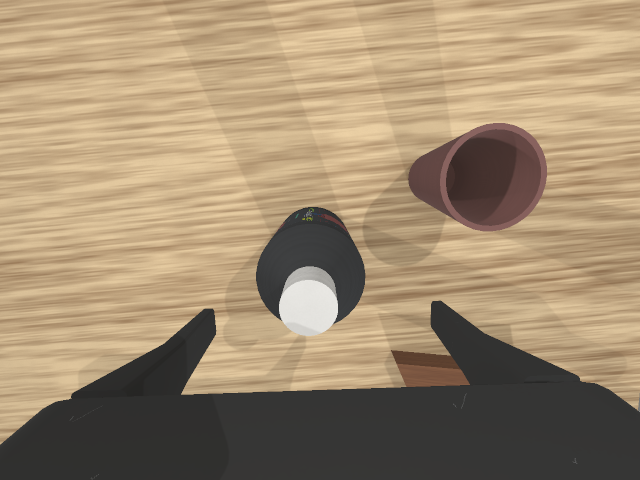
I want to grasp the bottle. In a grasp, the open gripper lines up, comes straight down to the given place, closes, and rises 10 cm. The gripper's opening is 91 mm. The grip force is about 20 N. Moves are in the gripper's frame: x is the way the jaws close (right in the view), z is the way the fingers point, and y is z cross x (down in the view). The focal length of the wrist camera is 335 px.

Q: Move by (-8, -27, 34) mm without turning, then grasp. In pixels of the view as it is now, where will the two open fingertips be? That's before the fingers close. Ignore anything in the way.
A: (215, 243) and (395, 237)

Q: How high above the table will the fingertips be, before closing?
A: 141 mm

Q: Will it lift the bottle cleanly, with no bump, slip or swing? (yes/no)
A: no

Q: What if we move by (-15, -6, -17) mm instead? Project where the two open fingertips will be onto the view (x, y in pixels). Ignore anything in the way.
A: (157, 327) and (405, 318)

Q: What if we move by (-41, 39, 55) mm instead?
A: (180, 344) and (330, 339)

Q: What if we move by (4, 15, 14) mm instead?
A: (236, 338) and (429, 331)
